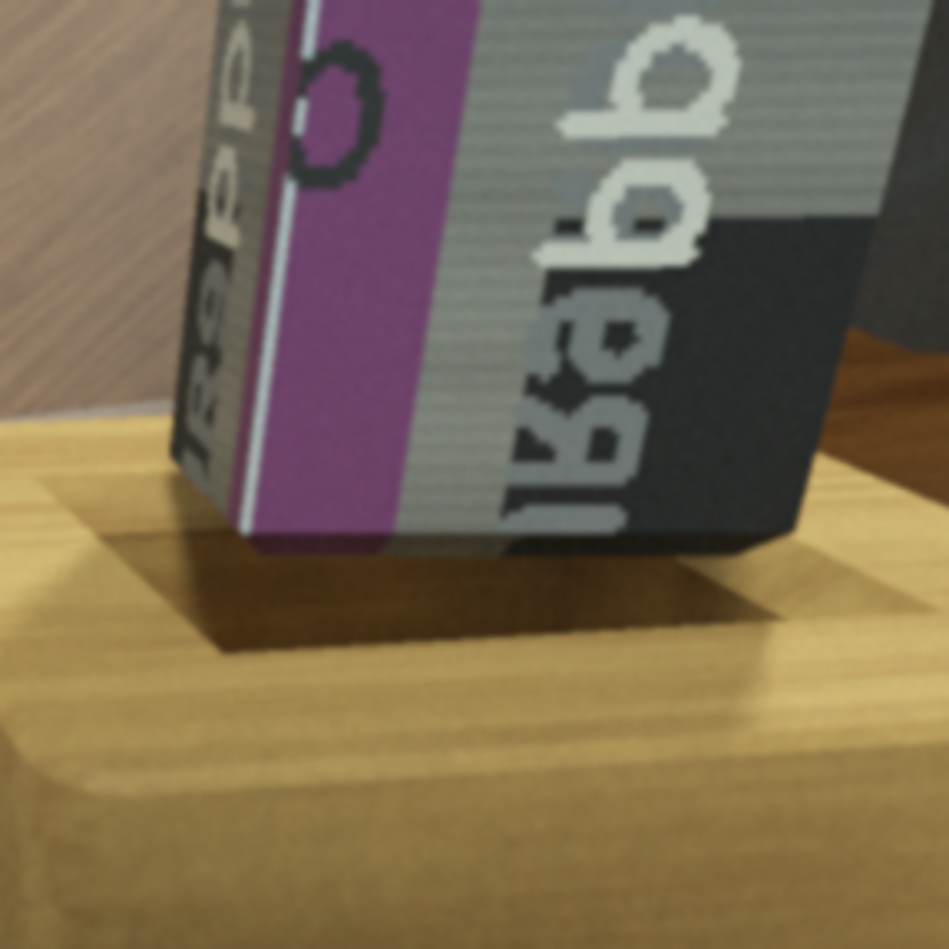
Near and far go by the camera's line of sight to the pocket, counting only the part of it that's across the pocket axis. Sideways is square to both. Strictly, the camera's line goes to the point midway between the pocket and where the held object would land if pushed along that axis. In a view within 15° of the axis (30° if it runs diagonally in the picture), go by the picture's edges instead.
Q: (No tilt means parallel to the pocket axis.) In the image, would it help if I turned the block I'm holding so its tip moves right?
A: No

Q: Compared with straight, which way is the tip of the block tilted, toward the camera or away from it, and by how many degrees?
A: Toward the camera, 4°

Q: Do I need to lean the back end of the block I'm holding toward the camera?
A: Yes.
